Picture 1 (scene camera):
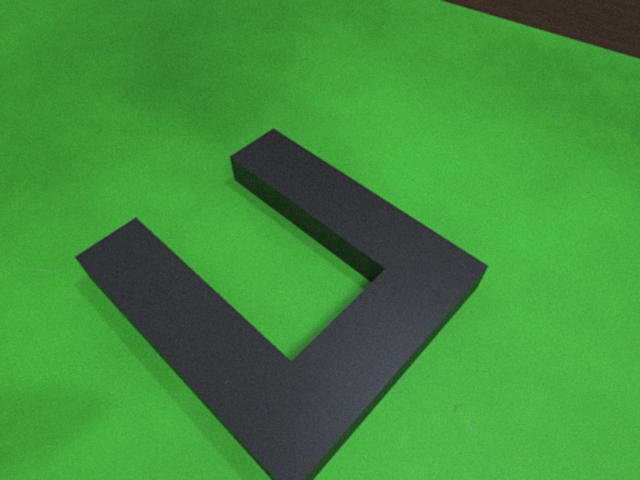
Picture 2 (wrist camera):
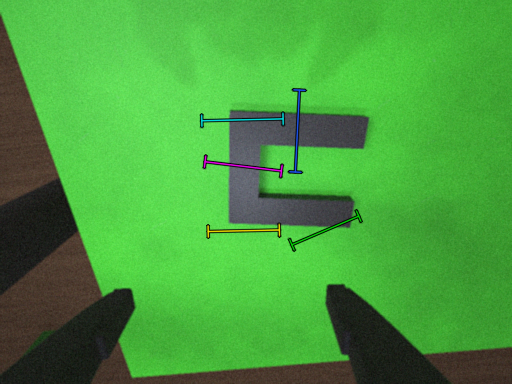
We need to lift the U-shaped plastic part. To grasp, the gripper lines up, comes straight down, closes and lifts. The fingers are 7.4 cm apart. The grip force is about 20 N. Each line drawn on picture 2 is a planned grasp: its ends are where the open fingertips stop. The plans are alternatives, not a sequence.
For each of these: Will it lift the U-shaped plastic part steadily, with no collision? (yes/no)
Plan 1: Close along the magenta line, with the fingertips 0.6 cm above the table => yes
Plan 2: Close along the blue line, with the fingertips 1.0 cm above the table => yes
